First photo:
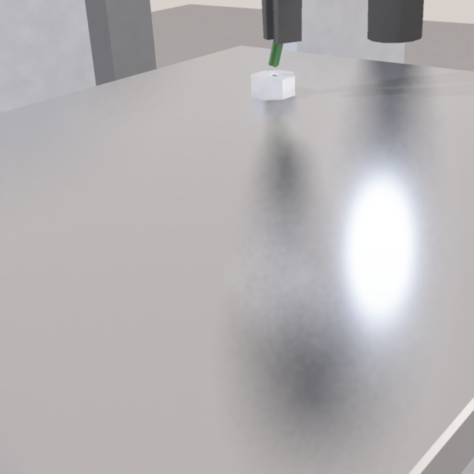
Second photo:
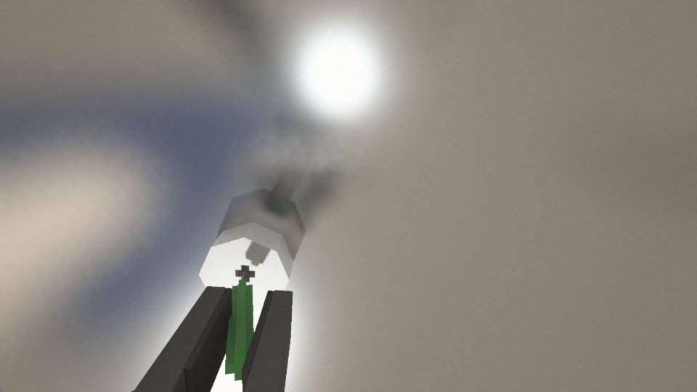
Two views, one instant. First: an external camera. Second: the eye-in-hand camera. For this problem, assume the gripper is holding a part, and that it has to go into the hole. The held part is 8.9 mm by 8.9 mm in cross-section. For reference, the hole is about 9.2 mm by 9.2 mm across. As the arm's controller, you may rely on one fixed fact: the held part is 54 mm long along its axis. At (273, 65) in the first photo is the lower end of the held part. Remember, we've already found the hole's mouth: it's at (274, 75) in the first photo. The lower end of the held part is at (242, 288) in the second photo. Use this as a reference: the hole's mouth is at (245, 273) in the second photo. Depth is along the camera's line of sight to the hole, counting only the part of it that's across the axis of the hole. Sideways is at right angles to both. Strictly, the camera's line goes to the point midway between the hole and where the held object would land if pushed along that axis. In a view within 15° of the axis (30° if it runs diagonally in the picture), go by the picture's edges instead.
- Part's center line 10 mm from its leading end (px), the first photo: (275, 54)
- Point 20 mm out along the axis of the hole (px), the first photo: (274, 53)
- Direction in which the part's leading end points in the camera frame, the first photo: [-0.17, 0.81, 0.57]
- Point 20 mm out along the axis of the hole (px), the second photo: (233, 299)
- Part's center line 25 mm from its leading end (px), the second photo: (241, 318)
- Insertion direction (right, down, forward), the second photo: [-0.03, -0.33, 0.94]
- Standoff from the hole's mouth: 10 mm
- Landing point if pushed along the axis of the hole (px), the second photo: (247, 276)
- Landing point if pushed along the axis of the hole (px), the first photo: (273, 75)

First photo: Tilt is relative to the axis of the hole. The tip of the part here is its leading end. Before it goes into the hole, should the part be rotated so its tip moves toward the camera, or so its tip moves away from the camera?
It should be rotated so its tip moves toward the camera.

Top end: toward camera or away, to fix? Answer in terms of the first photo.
away

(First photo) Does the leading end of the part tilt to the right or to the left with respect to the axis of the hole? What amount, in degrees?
13° left

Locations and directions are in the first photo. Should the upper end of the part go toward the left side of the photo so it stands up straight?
Yes

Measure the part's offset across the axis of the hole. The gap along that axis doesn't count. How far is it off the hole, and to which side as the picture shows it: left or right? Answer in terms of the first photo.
1 mm to the left

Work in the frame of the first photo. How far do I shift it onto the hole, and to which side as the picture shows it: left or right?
1 mm to the right
